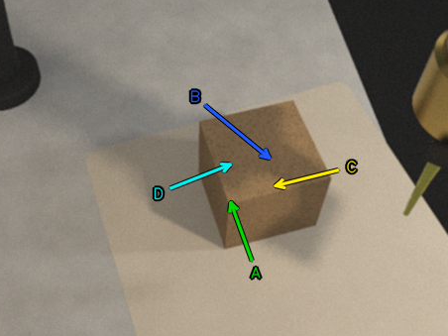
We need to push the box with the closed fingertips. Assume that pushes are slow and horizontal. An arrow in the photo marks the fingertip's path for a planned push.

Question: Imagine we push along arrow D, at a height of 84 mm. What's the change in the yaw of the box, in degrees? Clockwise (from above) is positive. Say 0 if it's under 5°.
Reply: 0
